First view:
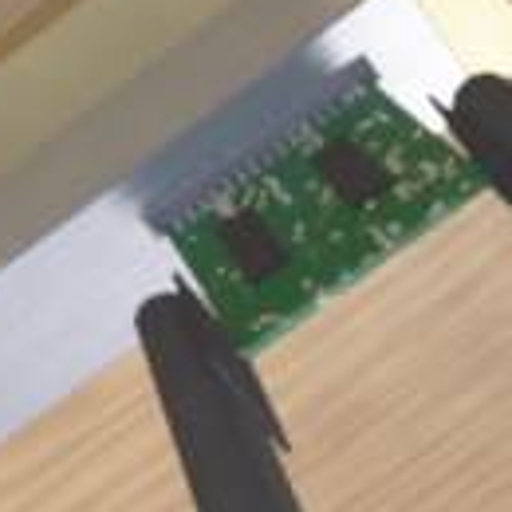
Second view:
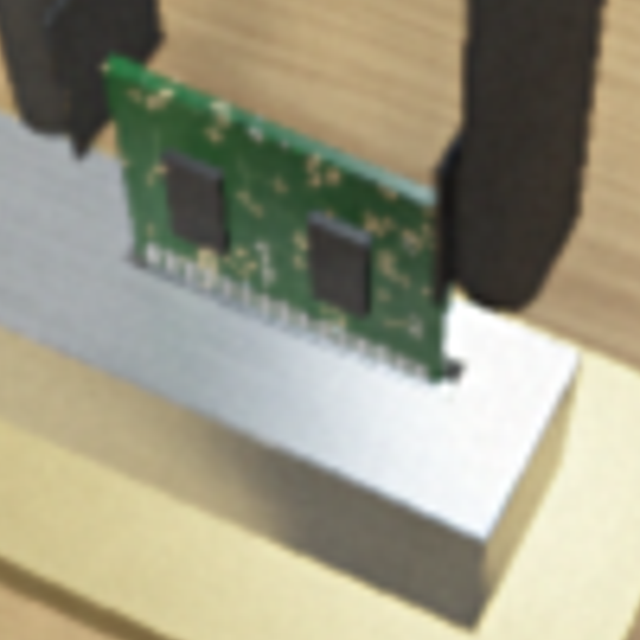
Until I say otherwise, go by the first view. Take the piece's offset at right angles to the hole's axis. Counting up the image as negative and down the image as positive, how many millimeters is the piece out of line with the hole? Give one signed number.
+1 mm
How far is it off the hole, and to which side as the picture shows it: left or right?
1 mm to the right
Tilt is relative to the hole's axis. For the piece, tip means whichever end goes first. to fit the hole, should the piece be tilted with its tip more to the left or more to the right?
right
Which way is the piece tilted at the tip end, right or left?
Left
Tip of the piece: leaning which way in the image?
Left
